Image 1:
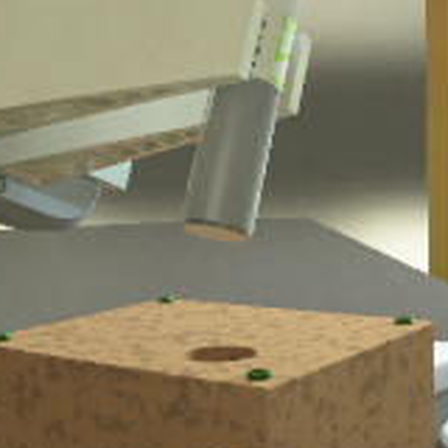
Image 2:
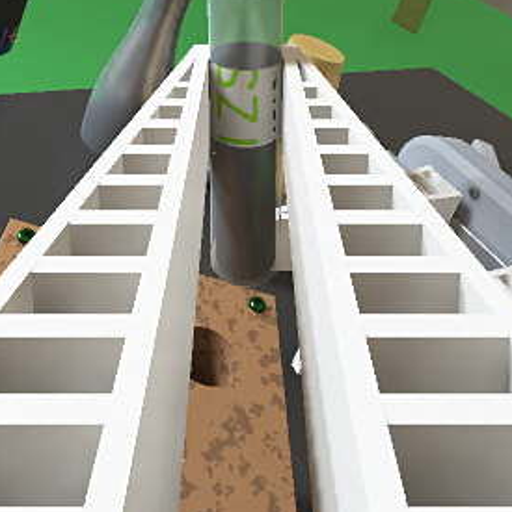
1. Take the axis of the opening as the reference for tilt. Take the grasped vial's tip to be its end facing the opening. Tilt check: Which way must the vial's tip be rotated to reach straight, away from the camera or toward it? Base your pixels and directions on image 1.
The tip must be rotated 16° away from the camera.
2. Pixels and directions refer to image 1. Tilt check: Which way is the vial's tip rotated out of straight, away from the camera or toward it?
The tip is rotated 16° toward the camera.
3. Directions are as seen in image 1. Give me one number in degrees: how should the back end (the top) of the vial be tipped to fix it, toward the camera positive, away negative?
+16°
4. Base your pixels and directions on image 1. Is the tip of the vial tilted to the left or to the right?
The tip is tilted to the left.
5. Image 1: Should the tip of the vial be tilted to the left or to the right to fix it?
The tip should be tilted to the right.
